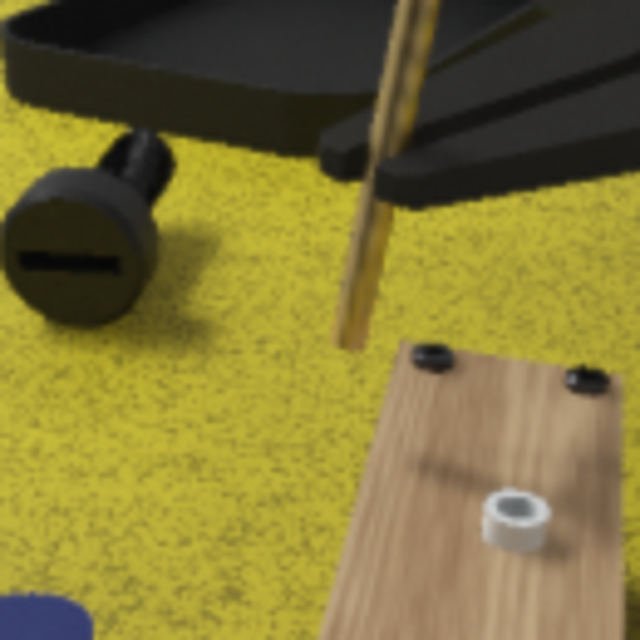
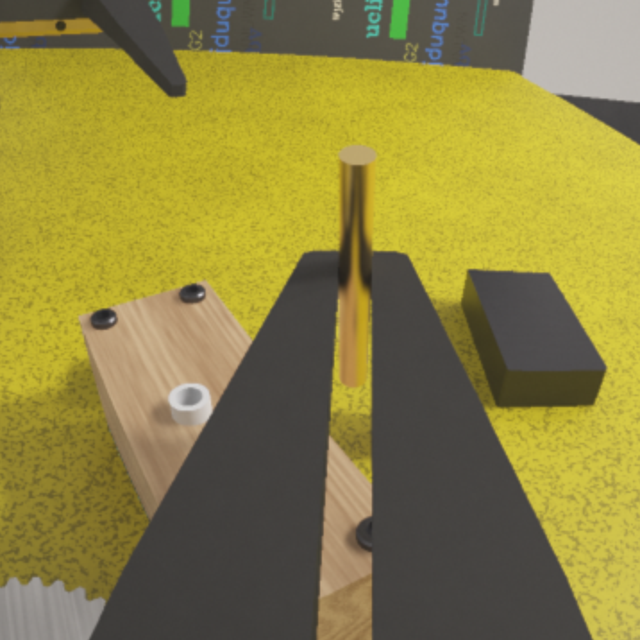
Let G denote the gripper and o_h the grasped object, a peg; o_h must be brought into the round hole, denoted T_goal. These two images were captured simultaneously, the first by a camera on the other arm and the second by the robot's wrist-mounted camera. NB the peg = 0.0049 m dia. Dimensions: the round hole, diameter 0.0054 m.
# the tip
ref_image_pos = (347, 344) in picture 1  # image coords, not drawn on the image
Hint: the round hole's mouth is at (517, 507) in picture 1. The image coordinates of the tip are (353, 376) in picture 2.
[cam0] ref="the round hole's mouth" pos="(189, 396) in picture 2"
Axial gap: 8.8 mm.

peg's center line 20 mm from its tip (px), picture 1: (378, 194)
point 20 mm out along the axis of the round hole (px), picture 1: (542, 364)
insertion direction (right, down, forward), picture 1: [-0.14, 0.82, 0.55]
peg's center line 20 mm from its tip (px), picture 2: (354, 295)
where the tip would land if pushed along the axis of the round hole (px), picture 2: (353, 412)
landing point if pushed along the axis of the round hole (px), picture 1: (341, 403)
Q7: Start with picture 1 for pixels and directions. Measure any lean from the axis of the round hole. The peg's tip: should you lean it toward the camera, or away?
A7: away
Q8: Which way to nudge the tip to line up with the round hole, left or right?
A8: right
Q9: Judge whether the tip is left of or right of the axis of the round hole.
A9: left
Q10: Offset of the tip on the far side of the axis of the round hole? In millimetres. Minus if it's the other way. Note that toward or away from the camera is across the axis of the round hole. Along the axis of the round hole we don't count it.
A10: 20
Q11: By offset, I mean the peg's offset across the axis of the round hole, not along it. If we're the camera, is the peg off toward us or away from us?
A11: away from us
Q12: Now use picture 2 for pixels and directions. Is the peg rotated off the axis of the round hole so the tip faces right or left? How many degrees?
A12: 1 deg right
